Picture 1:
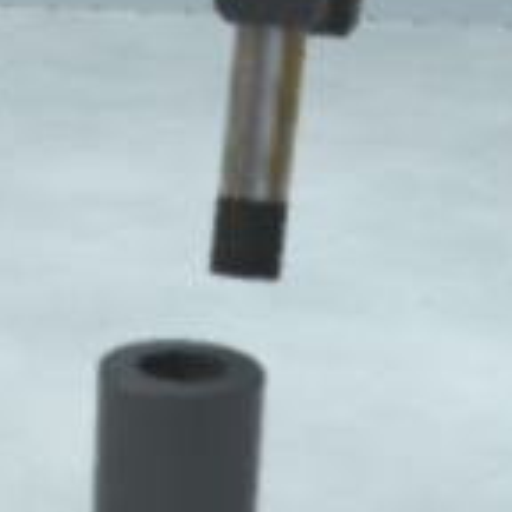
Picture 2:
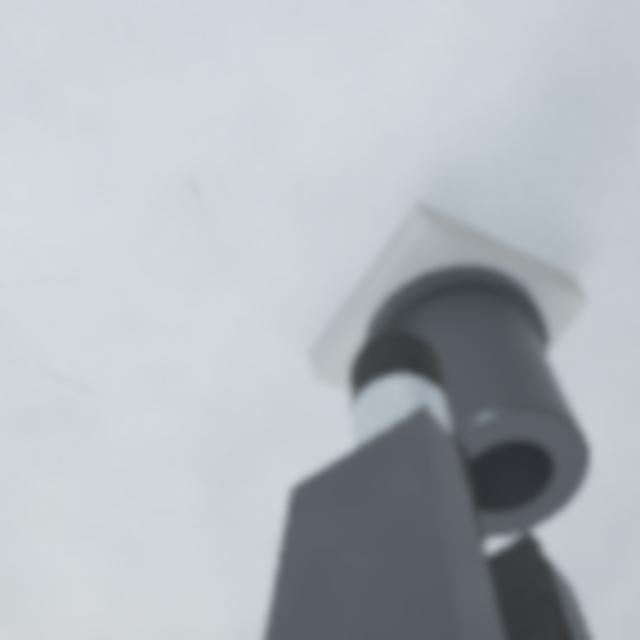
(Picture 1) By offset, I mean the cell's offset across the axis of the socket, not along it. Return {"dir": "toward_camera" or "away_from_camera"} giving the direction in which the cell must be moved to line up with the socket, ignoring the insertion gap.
{"dir": "toward_camera"}
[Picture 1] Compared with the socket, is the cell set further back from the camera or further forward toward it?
Further back
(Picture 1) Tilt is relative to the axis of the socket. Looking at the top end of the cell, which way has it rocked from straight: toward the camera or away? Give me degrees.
Away from the camera, 13°
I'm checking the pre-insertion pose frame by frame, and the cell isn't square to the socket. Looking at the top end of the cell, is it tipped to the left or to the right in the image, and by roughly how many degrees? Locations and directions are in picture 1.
To the right, about 3°
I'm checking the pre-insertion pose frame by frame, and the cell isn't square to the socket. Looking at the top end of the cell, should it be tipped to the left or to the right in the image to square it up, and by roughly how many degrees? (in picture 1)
To the left, about 3°
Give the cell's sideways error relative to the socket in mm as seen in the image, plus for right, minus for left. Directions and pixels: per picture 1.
+8 mm
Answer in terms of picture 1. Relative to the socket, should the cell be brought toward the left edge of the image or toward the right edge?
It should be brought toward the left edge.
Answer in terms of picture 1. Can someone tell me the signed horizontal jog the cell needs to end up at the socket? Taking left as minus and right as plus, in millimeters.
-8 mm
